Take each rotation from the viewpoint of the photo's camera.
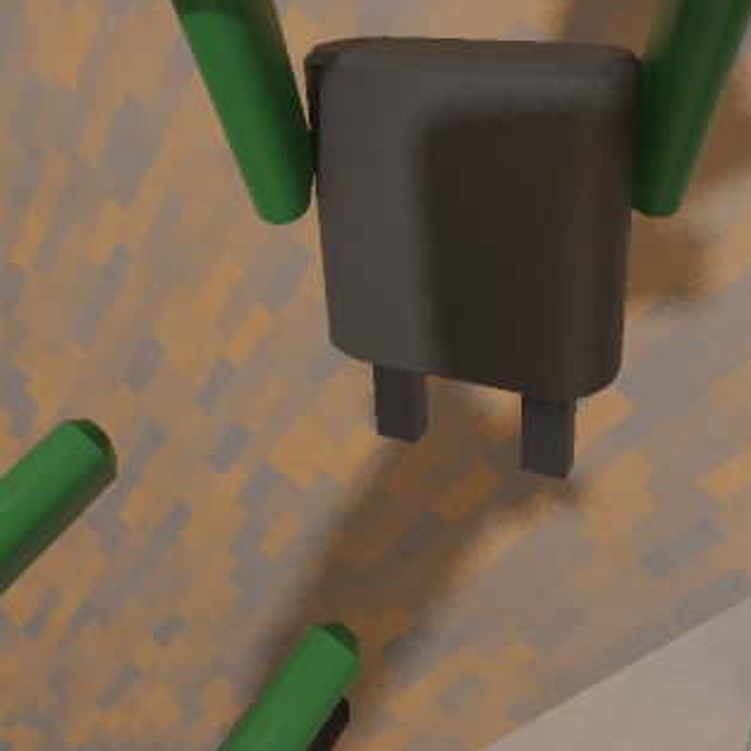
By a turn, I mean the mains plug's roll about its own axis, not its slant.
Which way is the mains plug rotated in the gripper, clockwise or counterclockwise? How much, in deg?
Clockwise, 23°
